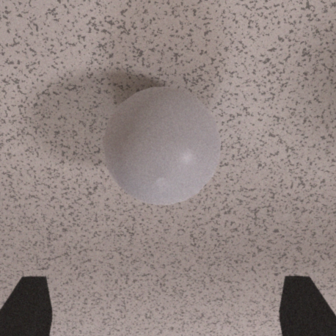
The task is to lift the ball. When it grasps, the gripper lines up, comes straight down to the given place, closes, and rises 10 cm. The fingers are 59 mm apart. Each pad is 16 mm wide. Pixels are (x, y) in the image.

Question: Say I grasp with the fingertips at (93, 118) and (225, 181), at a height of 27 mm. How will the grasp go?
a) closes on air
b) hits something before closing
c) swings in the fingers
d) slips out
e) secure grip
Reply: e
